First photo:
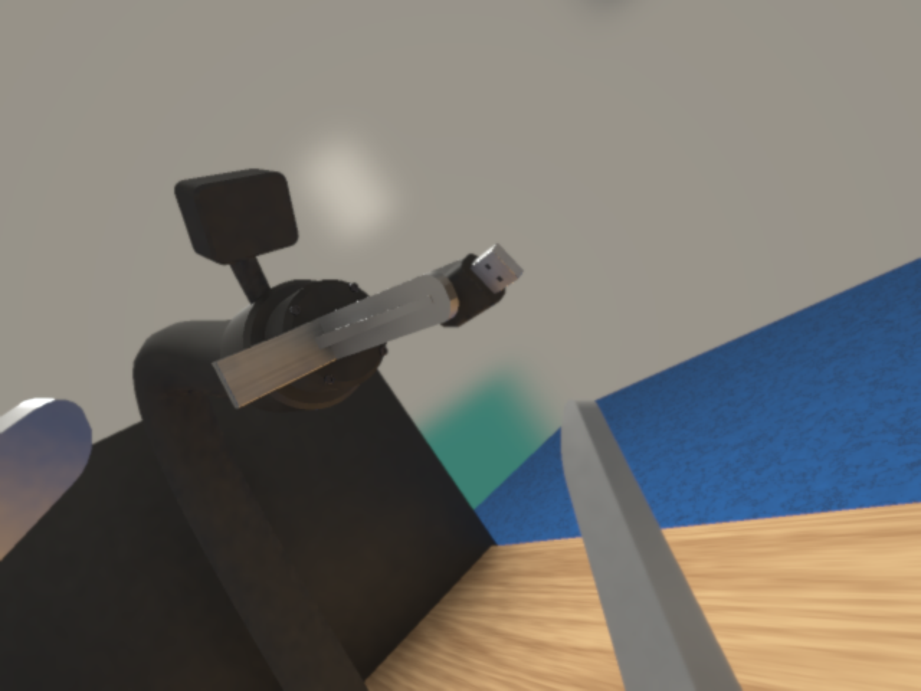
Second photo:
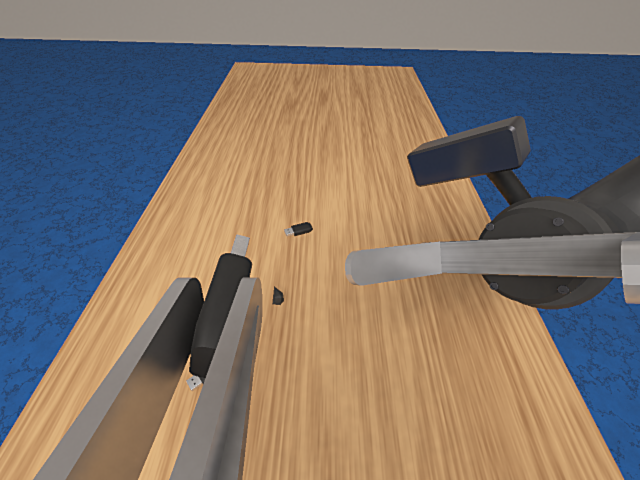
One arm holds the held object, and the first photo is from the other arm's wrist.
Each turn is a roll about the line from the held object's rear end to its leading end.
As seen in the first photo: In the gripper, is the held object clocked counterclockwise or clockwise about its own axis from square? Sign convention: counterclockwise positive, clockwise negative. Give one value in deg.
20
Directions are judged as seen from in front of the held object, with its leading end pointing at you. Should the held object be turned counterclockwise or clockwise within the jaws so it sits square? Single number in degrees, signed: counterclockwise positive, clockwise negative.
-20
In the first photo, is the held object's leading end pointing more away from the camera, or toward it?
toward
